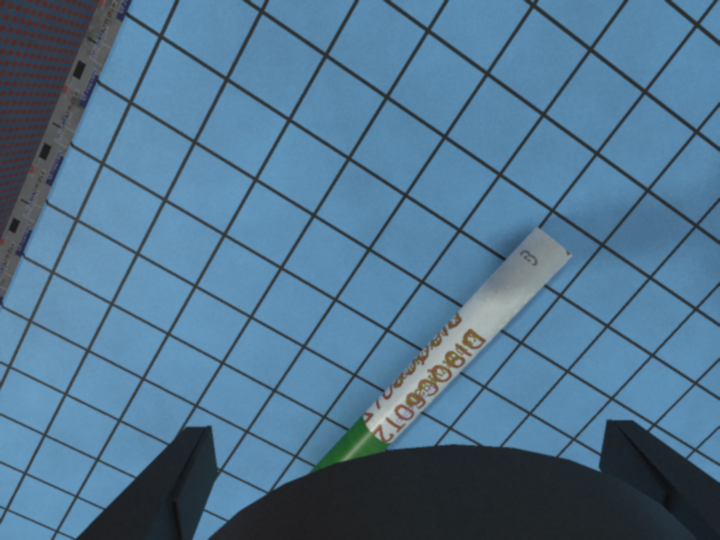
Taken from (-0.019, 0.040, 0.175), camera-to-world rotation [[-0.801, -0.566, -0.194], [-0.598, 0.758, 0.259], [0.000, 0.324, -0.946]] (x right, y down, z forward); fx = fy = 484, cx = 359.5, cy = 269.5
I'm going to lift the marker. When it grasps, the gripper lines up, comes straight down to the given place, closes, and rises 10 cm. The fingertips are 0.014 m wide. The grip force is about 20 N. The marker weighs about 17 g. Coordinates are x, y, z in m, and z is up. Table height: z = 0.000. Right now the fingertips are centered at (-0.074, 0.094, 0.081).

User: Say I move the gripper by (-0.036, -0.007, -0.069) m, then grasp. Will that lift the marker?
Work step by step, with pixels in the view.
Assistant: Open fingertips: (357, 361) and (597, 357)
Their height above the table: 0.012 m
Way in: clear.
The fingers overlap it by 0.004 m from their tips.
They meet a corner or a slope.
That's too steep for friction to hold.
Answer: No
